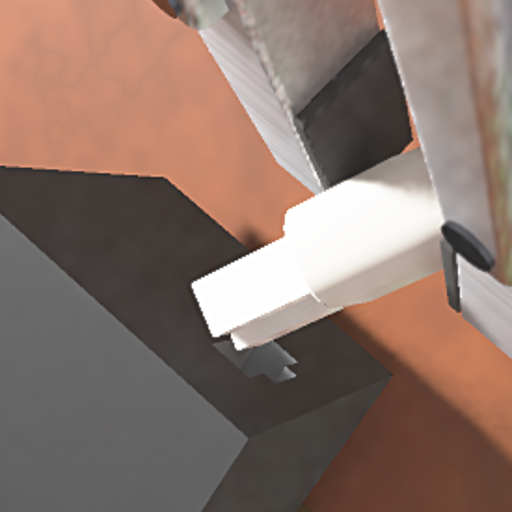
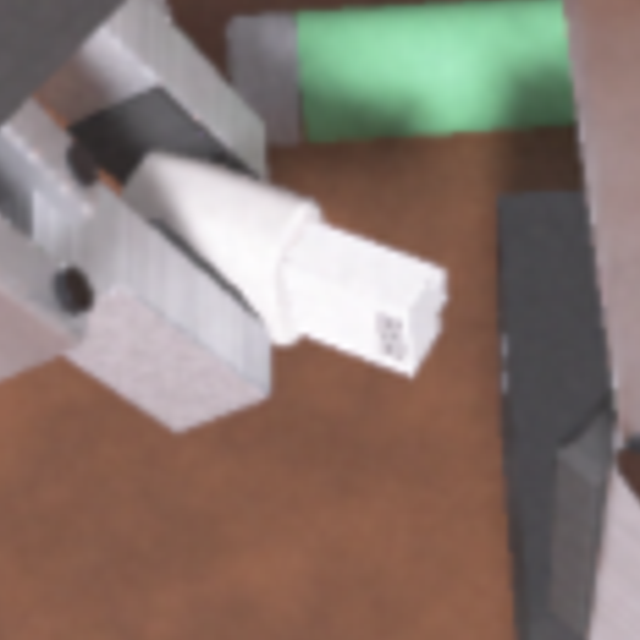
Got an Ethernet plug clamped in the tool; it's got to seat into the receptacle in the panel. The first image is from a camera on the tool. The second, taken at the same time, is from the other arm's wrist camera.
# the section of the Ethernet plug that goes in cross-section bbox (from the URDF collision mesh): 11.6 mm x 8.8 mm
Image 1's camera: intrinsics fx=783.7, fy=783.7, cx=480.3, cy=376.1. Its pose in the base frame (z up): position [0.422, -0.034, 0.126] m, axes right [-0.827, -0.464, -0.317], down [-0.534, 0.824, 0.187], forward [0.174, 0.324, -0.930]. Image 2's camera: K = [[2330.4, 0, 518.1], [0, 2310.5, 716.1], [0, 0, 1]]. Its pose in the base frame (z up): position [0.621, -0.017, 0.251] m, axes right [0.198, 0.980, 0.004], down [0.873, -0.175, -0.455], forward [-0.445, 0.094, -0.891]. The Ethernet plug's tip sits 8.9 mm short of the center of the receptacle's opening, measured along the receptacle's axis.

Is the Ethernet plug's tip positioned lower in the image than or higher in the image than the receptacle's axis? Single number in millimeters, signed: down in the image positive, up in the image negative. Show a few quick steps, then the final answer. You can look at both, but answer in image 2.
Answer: Leading end at (423, 321), receptacle at (503, 367)
Gap along the axis ≈ 8.9 mm
Pushed straight in, it lands at (504, 317)
Its miss has a component of 49.3 px up in the image
Scale that way ≈ 9.02 px/mm
Offset = 49.3 / 9.02 = 5.5 mm
Answer: -5.5
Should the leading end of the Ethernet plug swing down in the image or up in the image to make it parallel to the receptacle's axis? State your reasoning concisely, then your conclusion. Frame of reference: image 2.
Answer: Leading end at (423, 321)
30 mm back along its center line: (184, 231)
If it were straight, that would be at (146, 335)
The difference has a component of 104.6 px up in the image
At about 9.17 px/mm, that's 104.6 / 9.17 = 11.4 mm
Its tail end leans asin(11.4 / 30) = 22° that way, so its leading end points down in the image
Answer: up
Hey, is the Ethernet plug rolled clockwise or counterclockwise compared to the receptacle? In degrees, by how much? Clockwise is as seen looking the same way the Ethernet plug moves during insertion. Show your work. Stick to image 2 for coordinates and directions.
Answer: Across its leading end, its midline runs from (404, 351) to (441, 292)
Matched to the receptacle, that would run from (404, 351) to (441, 292)
So it's rolled about 0°
Answer: 0°
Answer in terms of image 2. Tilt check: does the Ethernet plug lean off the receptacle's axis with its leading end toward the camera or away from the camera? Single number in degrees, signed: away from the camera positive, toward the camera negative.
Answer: -20
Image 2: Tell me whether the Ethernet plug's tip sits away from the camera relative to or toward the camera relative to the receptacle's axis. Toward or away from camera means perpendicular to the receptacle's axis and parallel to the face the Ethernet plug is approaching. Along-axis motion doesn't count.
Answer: toward
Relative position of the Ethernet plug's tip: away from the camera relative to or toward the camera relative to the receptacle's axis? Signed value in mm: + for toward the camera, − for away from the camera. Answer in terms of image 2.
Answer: 9.7
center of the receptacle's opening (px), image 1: (256, 353)
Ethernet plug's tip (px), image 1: (230, 306)
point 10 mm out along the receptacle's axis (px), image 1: (291, 297)
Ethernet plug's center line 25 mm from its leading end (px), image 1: (403, 224)
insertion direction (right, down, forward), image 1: [-0.57, 0.74, 0.34]
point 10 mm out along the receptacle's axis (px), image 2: (415, 371)
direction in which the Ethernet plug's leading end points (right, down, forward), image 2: [0.90, 0.38, -0.22]
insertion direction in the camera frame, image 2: [1.00, -0.06, 0.03]
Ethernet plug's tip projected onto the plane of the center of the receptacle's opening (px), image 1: (198, 361)
